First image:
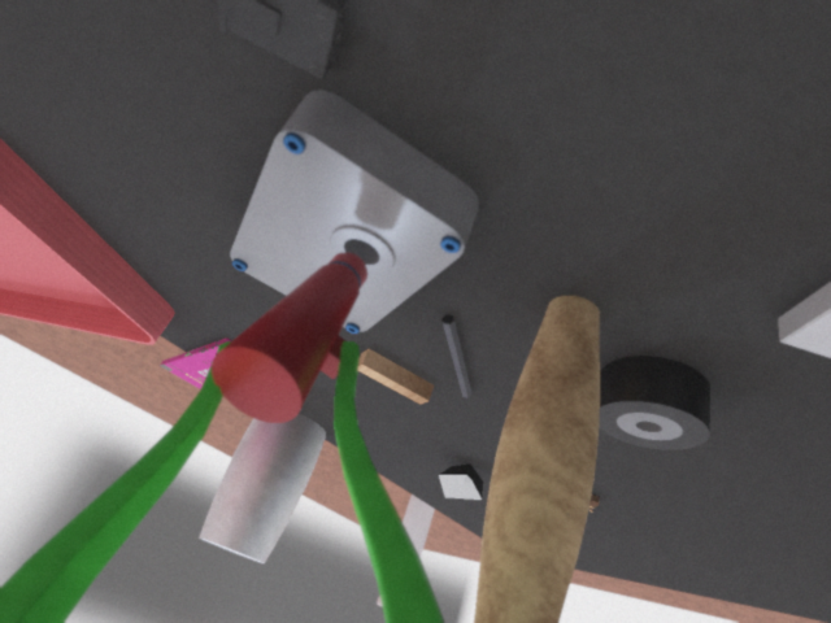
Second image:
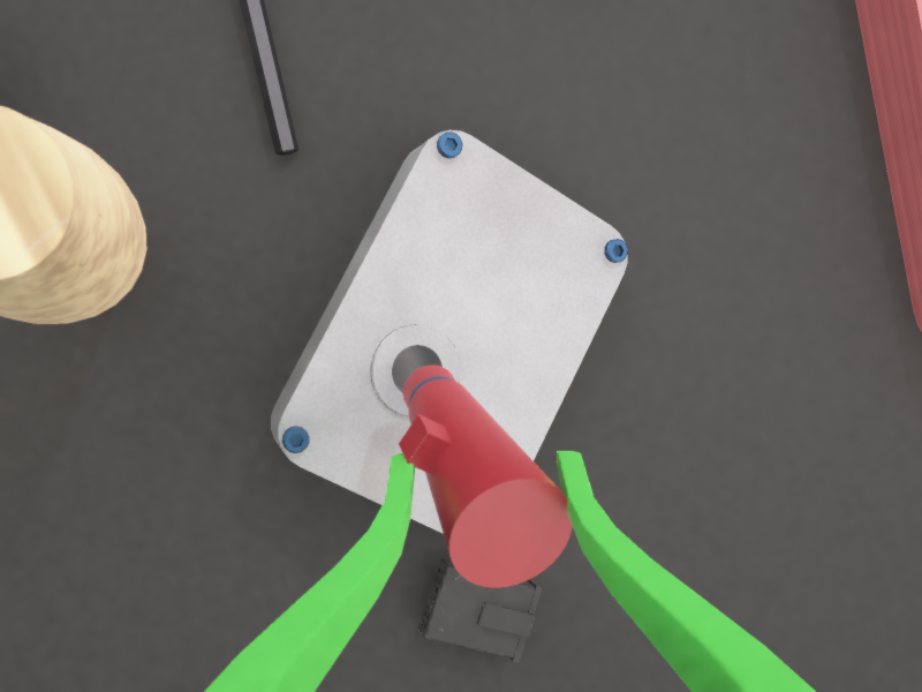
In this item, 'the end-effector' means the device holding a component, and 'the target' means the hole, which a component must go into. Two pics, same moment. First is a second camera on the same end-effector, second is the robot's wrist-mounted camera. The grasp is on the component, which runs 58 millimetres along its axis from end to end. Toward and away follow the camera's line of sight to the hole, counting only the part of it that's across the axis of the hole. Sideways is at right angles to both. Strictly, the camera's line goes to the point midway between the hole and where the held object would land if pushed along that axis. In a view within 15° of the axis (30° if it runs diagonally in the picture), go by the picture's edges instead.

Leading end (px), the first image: (349, 269)
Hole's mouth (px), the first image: (361, 252)
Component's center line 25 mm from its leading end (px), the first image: (316, 311)
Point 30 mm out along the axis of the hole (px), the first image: (326, 324)
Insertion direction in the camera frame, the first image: [0.31, -0.80, 0.52]
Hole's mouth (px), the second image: (417, 371)
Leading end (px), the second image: (428, 388)
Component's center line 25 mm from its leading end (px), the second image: (459, 441)
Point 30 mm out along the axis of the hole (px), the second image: (454, 380)
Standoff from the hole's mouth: 10.2 mm
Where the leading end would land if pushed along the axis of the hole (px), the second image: (417, 384)
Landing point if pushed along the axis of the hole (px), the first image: (361, 246)
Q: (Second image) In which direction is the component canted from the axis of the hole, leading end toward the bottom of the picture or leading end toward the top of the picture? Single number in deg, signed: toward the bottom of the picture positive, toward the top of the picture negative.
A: -21
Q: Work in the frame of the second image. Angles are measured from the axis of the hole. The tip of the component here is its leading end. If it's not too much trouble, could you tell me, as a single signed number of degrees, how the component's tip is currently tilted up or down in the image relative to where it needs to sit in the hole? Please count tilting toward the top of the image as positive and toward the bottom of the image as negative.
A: +21°
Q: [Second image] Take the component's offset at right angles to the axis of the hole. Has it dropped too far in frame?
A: Yes
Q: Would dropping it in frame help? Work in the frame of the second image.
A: No
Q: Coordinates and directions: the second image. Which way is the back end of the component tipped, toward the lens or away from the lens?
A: Away from the lens
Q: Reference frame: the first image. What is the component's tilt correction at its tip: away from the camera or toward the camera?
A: The tip needs 21° toward the camera.
